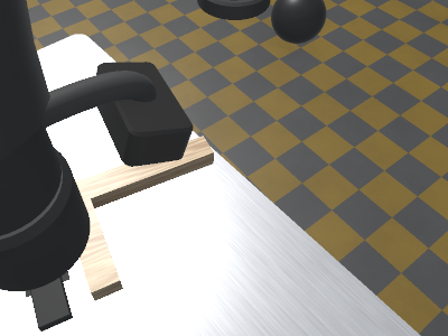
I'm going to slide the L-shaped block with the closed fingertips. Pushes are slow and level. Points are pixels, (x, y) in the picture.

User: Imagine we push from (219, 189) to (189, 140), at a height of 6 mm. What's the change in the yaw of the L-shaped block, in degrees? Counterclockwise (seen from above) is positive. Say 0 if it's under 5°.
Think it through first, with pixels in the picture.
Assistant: In the picture, it goes mostly up.
The center of mass is at (123, 199).
The push's line passes right of the center of mass.
Pushing up, right of the center of mass, turns it counterclockwise.
Answer: 21
